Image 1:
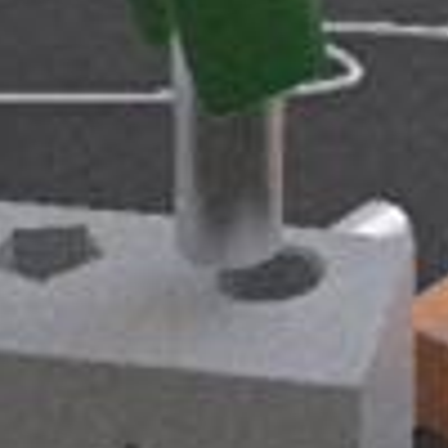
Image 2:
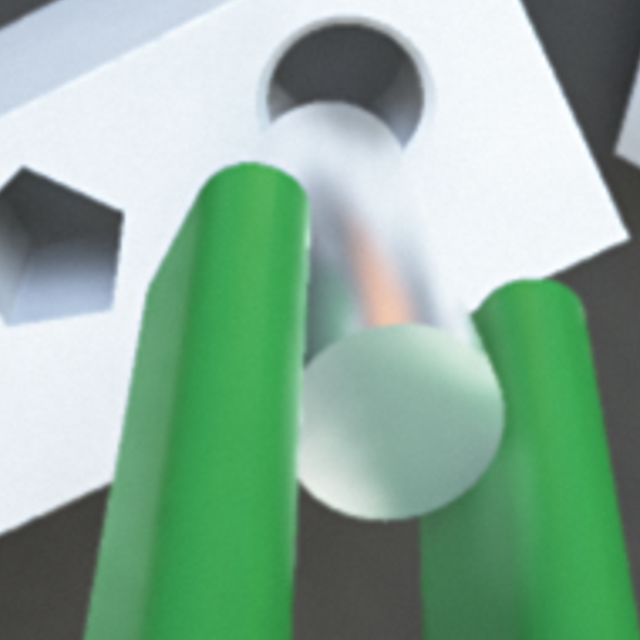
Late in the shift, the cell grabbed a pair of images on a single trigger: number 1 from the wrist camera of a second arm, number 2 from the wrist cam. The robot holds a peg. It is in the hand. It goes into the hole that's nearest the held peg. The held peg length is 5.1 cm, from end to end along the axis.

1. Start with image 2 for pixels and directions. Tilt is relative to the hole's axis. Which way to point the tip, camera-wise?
Away from the camera.
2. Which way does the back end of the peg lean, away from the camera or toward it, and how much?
Away from the camera, 2 degrees.
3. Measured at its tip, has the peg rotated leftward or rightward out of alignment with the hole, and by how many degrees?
Leftward, 3°
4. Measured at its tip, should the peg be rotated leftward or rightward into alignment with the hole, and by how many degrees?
Rightward, 3°
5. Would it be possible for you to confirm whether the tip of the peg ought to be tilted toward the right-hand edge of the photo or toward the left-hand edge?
It ought to be tilted toward the right-hand edge.
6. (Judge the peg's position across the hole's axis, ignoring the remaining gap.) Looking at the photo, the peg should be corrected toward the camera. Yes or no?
Yes
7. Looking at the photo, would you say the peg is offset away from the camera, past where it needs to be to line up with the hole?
Yes
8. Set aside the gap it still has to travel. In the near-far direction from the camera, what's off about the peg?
It's too far from the camera.
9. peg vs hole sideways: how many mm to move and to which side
3.3 mm, right
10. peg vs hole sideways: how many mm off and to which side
3.3 mm, left
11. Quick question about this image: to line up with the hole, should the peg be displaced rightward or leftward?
It should be displaced rightward.
